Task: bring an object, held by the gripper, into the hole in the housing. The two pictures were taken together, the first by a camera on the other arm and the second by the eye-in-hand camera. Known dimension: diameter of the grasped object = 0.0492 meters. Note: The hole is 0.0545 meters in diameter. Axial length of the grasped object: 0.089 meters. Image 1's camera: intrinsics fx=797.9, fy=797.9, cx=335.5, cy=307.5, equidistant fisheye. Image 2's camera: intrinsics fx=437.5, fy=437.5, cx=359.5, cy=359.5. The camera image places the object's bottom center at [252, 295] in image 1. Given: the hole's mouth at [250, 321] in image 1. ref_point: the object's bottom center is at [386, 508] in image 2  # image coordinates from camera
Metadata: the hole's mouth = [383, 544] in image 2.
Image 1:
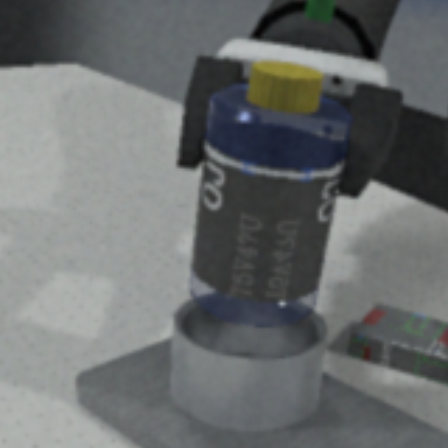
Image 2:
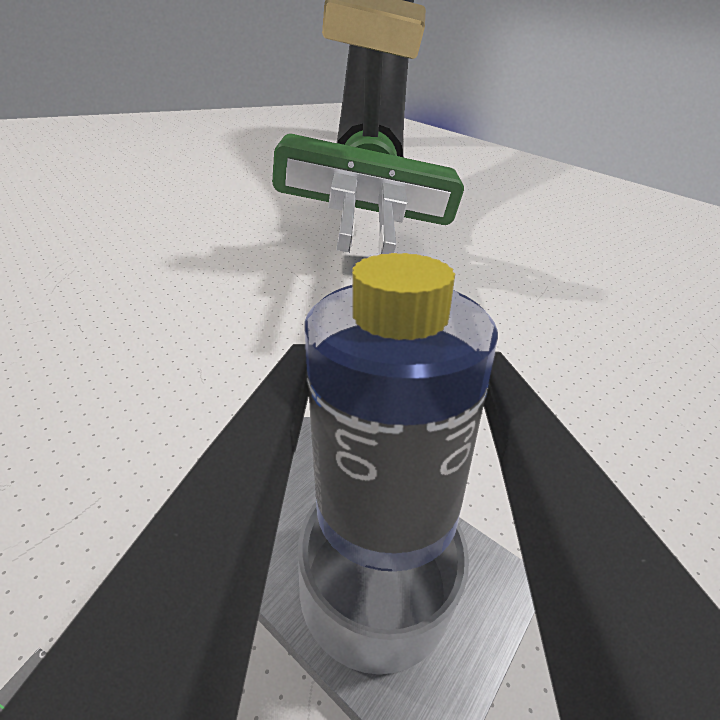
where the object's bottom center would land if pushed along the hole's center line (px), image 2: [382, 529]
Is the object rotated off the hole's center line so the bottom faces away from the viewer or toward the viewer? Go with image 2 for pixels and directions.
toward
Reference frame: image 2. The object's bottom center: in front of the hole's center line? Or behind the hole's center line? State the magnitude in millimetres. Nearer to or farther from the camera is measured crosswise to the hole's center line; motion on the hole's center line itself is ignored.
behind, 5.8 mm
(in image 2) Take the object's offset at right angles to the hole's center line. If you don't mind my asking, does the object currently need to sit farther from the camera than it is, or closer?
closer
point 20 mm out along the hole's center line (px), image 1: [254, 275]
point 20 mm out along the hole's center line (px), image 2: [389, 513]
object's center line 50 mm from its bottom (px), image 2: [394, 396]
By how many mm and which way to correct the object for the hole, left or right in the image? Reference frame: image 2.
1.2 mm right
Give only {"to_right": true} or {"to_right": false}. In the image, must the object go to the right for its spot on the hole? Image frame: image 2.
{"to_right": true}
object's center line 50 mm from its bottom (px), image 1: [270, 174]
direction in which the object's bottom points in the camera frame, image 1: [-0.18, 0.86, 0.48]
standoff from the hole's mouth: 14.0 mm
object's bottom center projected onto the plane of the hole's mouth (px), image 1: [249, 328]
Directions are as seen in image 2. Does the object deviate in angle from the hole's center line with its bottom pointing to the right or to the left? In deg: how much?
right, 4 deg
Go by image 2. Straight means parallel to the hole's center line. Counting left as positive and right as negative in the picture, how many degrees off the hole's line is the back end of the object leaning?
4°
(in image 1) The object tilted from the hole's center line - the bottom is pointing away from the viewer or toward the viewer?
away
